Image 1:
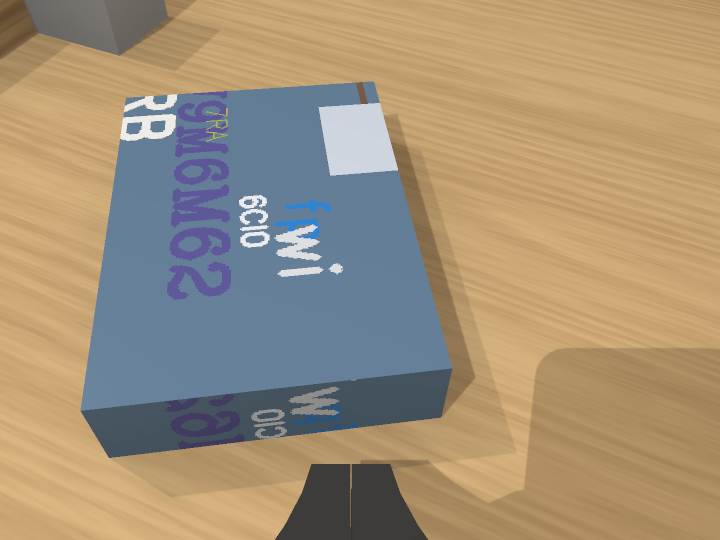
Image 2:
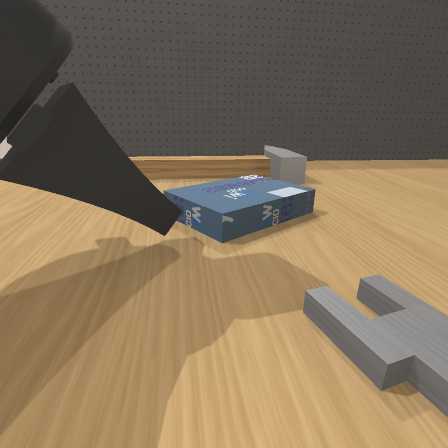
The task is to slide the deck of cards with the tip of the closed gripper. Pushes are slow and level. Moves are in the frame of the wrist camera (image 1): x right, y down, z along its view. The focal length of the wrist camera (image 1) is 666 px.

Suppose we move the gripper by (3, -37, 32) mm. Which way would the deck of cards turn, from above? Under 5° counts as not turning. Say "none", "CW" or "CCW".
CCW

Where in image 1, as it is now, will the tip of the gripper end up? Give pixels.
(365, 285)

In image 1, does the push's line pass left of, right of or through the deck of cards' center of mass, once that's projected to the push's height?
Right of it

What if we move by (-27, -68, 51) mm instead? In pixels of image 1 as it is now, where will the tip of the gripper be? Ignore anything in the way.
(241, 152)

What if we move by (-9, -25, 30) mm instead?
(311, 340)
